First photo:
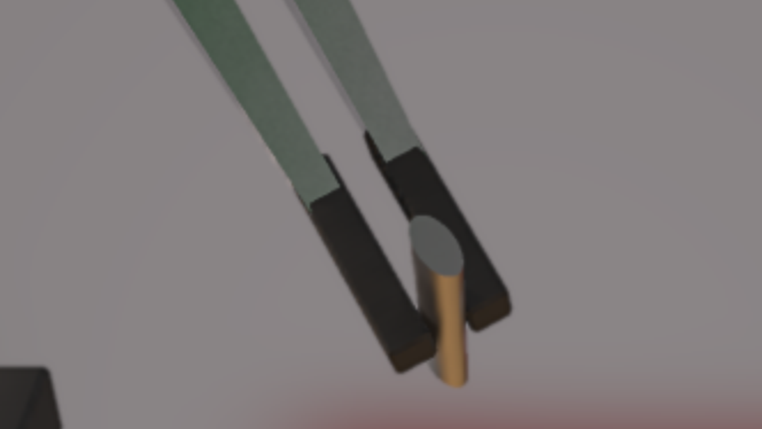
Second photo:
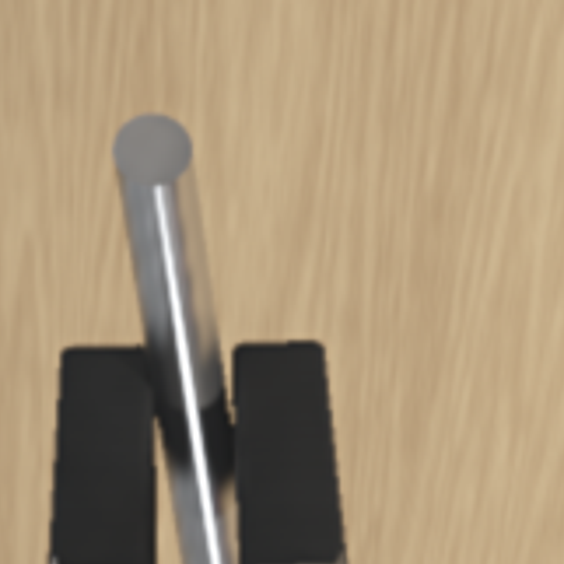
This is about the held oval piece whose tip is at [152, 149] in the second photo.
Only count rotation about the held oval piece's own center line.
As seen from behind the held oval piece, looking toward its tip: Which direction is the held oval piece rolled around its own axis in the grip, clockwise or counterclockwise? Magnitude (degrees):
5.6 degrees clockwise
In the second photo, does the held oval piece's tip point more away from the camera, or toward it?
Toward
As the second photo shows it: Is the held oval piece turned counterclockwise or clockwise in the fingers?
Counterclockwise
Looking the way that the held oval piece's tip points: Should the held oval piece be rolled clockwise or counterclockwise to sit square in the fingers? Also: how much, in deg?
5.6 degrees counterclockwise
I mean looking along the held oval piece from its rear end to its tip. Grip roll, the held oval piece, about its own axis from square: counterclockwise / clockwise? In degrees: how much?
5.6 degrees clockwise
